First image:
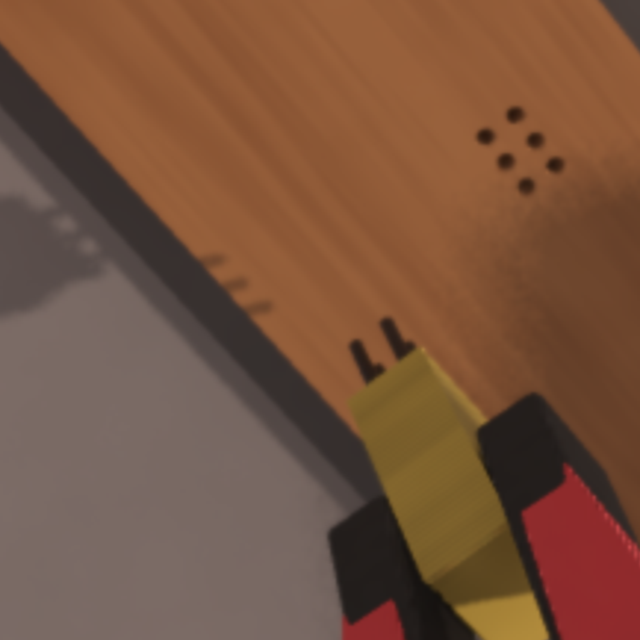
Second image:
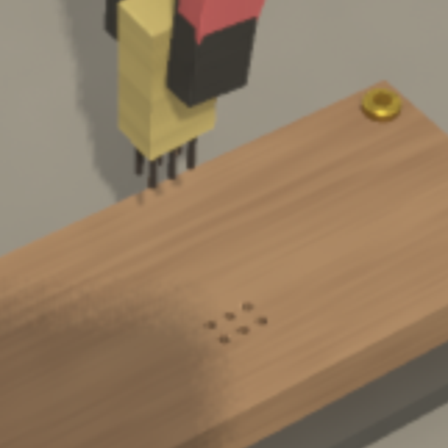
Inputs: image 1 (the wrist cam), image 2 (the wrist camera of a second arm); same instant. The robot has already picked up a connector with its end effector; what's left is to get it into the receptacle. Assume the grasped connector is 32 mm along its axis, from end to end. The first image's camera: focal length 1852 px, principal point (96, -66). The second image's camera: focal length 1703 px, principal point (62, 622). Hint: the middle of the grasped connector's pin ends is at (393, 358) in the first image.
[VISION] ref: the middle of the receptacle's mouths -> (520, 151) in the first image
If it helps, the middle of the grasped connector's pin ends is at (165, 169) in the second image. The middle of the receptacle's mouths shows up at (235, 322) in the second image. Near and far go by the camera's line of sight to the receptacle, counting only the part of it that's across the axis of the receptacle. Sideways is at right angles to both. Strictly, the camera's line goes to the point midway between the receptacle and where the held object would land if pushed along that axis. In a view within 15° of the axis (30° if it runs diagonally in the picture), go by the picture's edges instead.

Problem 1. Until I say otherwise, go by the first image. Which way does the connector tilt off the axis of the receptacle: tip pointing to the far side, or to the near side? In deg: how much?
4 degrees to the near side
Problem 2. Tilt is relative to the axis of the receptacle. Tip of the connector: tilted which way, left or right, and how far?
3° to the left
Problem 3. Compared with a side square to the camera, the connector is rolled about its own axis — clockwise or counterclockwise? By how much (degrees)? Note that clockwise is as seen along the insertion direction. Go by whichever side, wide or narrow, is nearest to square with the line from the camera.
14 degrees counterclockwise
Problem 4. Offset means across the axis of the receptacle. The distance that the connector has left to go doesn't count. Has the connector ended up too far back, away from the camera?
Yes
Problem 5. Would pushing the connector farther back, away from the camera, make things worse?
Yes
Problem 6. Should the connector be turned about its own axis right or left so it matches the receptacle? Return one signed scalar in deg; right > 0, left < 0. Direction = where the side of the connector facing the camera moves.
0
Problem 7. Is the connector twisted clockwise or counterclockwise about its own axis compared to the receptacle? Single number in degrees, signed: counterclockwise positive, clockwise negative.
0
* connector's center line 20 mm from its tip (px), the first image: (461, 498)
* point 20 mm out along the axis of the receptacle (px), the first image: (583, 251)
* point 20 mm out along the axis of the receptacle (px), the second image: (250, 226)
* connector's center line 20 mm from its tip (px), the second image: (168, 67)
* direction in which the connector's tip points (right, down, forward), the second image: [0.03, 0.48, 0.88]
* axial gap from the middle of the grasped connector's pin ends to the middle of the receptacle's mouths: 15.6 mm
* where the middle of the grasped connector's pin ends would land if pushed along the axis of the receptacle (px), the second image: (158, 244)
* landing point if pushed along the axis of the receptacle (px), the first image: (360, 274)
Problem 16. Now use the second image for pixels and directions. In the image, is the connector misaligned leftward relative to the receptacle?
Yes
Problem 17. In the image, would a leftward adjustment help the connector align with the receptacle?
No
